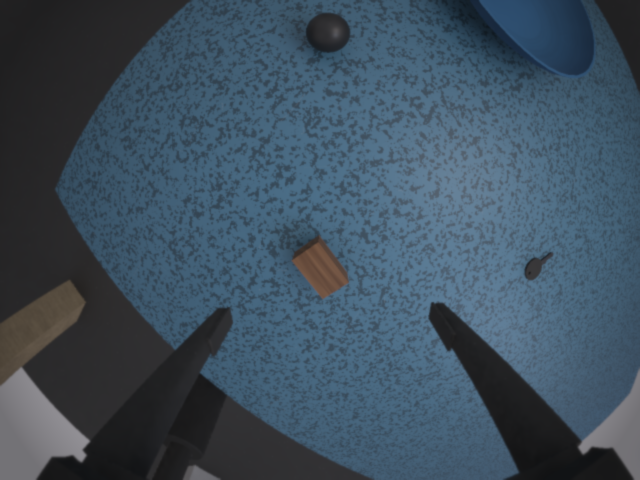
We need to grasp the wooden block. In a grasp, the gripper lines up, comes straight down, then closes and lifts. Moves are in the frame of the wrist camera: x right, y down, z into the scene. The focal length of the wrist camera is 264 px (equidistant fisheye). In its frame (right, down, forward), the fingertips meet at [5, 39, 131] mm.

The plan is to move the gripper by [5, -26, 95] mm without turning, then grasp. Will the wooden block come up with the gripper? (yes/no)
yes

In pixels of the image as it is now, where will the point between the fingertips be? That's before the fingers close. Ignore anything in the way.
[332, 254]

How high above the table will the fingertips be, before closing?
10 mm

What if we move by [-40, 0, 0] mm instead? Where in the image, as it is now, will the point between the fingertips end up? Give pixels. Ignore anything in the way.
[253, 314]

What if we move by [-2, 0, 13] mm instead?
[327, 309]

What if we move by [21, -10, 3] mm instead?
[371, 296]

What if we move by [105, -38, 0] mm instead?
[504, 241]
